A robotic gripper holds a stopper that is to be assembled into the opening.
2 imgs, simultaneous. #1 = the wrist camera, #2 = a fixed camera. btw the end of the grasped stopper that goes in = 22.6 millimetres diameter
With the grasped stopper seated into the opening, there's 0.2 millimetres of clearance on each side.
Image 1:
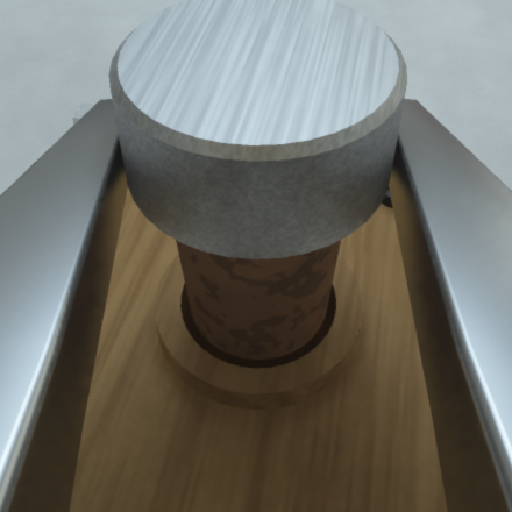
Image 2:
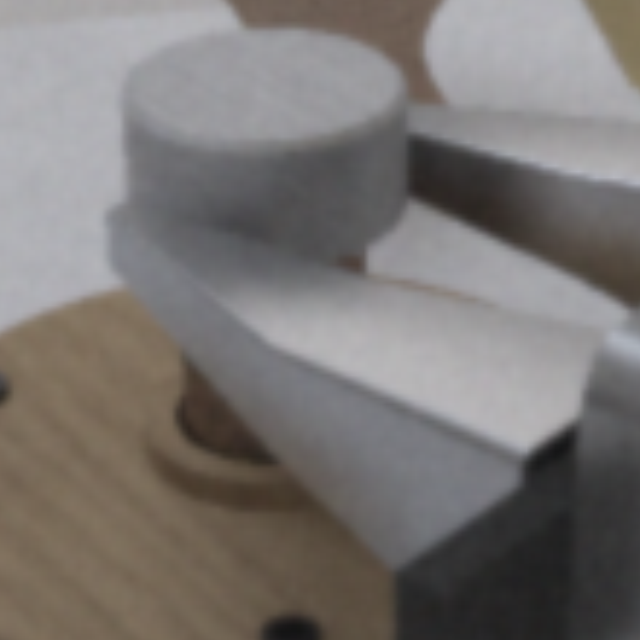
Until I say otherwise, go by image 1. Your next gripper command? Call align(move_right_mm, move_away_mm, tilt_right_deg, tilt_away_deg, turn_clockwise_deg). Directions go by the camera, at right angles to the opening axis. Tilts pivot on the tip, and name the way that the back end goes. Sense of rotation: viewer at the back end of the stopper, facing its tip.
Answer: align(0.0, 0.2, 0, 0, 0)
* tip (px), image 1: (258, 298)
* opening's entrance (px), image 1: (258, 297)
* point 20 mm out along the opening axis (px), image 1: (258, 203)
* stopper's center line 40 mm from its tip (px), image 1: (258, 74)
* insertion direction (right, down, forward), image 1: [0.00, 0.76, 0.65]
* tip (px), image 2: (272, 411)
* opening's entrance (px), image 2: (271, 412)
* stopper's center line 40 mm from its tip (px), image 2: (265, 102)
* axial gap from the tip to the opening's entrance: 0.2 mm
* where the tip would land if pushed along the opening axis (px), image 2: (272, 412)
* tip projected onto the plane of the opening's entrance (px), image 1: (258, 299)
